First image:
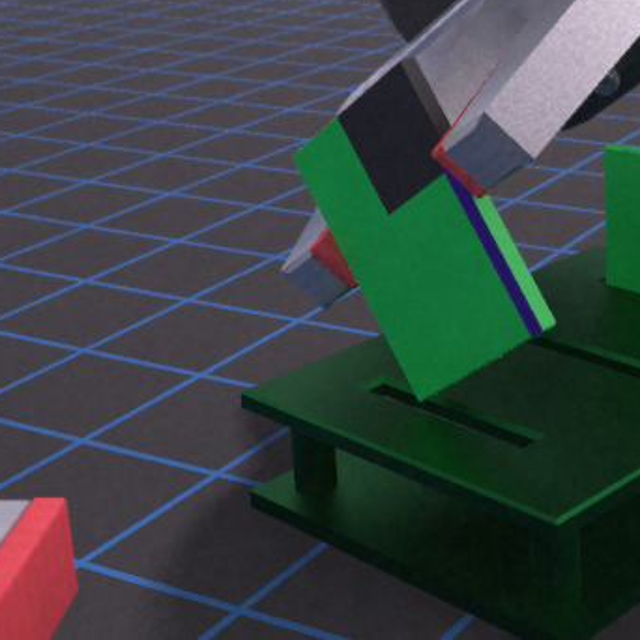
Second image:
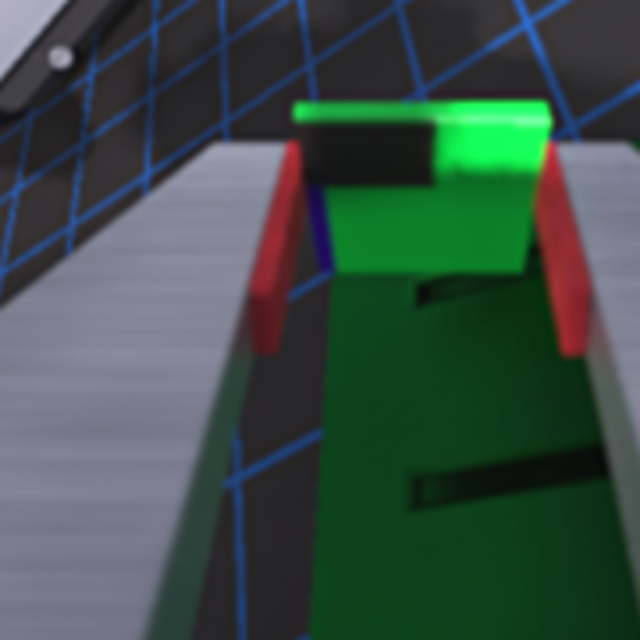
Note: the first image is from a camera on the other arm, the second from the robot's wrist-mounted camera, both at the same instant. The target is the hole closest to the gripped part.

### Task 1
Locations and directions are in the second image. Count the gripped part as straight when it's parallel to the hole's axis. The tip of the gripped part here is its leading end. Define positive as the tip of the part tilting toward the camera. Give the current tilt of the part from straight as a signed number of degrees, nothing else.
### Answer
-27
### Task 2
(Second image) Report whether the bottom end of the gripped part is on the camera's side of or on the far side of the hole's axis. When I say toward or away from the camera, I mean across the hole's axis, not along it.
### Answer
far side
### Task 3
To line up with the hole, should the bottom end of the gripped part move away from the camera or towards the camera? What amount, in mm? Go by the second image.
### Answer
towards, 4.6 mm
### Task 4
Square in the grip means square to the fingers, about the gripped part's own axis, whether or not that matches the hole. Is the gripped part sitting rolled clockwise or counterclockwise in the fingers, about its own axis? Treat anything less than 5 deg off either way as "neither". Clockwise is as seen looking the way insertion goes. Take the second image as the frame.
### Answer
neither
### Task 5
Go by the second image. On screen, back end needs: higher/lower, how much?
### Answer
Lower, 22°
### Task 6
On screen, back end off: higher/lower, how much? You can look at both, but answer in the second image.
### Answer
Higher, 22°
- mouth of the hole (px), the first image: [448, 410]
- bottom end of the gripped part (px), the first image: [485, 365]
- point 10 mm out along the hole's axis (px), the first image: [443, 326]
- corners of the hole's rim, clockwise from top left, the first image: [365, 386], [383, 378], [538, 435], [520, 445]
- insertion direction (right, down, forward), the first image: [0.02, 0.97, 0.26]
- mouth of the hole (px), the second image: [493, 269]
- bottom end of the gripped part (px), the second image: [420, 264]
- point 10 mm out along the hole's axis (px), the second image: [448, 240]
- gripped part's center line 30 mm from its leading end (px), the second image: [421, 122]
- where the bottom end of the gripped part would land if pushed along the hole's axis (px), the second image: [452, 283]
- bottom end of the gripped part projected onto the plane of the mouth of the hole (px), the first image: [488, 423]
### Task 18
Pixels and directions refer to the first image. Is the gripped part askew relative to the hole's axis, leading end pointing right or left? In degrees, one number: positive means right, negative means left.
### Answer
25
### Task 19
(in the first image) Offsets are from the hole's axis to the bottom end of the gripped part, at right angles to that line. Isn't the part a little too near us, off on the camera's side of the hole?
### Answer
Yes
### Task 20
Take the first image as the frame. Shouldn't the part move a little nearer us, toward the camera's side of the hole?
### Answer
No
